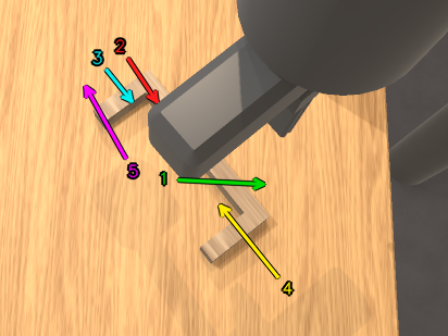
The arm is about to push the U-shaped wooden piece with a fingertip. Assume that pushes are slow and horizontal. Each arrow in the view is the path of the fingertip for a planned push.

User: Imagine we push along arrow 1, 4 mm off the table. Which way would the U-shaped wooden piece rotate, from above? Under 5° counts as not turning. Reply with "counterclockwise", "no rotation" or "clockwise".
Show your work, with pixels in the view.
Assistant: The push goes from (178, 179) to (263, 184).
In the view, it goes mostly right.
The center of mass is at (190, 156).
The push's line passes below the center of mass.
Pushing right, below the center of mass, turns it counterclockwise.
Answer: counterclockwise
